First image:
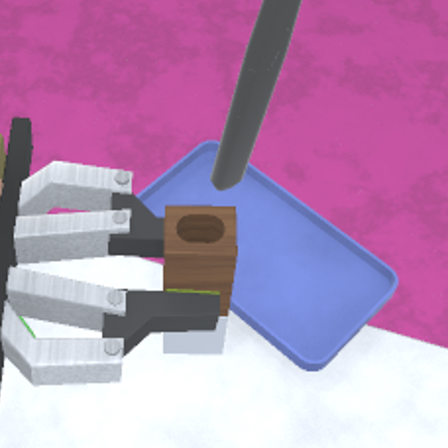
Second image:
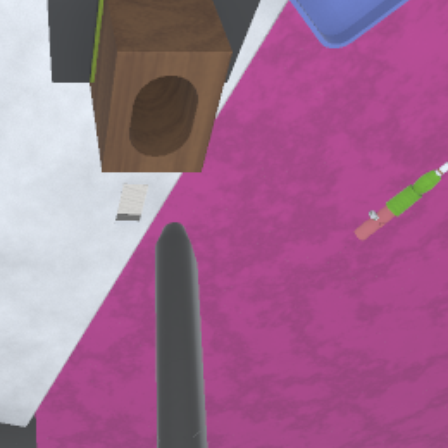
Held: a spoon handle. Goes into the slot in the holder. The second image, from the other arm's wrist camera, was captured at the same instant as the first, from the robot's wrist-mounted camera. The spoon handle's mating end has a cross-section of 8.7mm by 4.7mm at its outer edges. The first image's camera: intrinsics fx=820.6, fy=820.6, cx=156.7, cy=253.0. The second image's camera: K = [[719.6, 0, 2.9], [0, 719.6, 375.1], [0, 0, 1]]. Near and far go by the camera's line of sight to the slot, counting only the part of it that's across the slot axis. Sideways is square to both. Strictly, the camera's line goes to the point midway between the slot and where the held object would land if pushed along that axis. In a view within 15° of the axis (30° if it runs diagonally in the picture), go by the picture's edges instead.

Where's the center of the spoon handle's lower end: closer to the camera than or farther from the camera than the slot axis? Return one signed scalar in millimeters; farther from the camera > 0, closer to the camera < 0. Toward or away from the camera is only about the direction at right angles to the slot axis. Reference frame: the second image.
4.8
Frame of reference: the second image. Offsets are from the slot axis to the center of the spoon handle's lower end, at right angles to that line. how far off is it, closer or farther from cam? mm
farther, 4.8 mm
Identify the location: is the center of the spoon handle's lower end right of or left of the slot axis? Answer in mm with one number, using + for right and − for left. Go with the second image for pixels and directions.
-1.9
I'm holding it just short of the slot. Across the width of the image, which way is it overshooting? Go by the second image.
To the left.
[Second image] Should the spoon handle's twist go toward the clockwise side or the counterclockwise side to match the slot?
clockwise
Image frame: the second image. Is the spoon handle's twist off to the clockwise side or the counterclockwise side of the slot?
counterclockwise
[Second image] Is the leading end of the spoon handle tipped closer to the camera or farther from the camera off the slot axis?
closer
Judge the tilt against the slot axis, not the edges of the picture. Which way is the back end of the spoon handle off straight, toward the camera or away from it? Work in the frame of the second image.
Away from the camera, by 3°.
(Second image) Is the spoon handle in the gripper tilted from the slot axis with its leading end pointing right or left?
right
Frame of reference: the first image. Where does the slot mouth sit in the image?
(200, 228)
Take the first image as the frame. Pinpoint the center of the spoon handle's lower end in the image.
(224, 184)
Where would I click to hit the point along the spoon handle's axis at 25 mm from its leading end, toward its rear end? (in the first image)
(242, 128)
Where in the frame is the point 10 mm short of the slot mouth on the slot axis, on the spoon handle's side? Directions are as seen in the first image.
(202, 207)
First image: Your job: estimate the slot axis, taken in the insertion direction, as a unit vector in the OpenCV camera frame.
[0.00, 0.53, 0.85]
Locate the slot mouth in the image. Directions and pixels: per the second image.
(162, 118)
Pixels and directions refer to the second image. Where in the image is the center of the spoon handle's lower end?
(175, 235)
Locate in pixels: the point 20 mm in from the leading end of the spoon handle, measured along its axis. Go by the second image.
(179, 356)
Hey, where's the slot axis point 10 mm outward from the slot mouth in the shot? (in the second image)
(172, 158)
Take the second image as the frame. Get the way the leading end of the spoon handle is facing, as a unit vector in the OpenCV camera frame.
[0.10, -0.84, 0.54]
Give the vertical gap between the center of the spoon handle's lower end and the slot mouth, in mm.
20.2
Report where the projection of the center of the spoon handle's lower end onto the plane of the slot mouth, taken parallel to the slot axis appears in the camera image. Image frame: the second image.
(156, 148)
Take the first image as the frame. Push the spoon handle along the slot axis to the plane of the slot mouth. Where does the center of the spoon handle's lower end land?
(219, 229)
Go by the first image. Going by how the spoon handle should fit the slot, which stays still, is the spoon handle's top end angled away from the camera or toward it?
The top end is angled 6 degrees toward the camera.
